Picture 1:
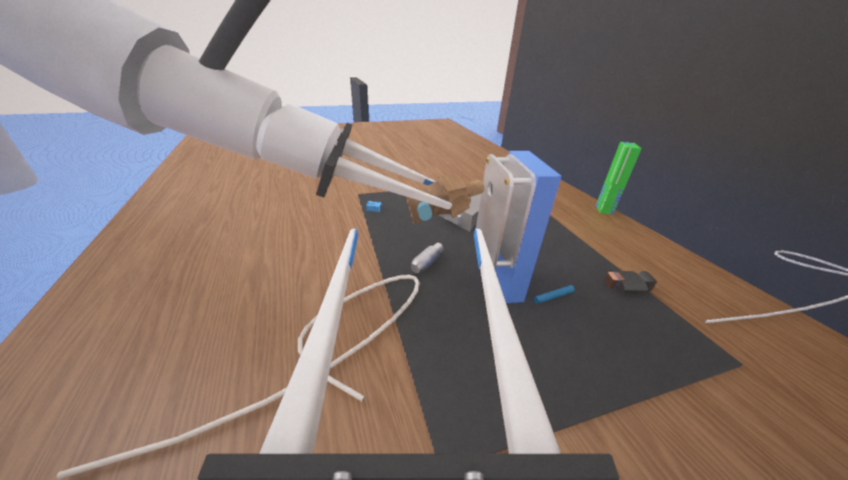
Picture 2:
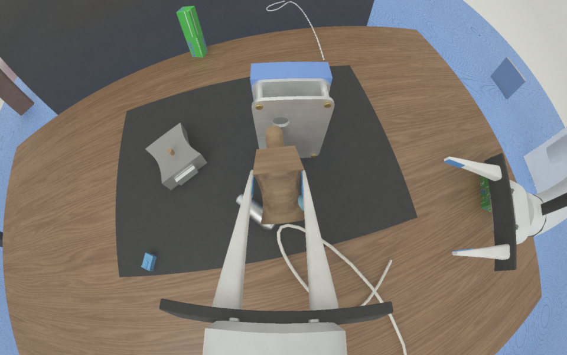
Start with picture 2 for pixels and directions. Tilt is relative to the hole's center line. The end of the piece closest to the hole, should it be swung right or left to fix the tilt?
It should be swung right.
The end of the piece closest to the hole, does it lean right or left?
It leans left.
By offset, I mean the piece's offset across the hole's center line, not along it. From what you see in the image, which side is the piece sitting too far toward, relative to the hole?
The left
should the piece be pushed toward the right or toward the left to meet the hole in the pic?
toward the right
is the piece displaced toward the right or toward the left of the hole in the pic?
toward the left
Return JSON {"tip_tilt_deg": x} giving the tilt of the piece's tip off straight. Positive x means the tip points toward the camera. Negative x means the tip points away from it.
{"tip_tilt_deg": 14.5}
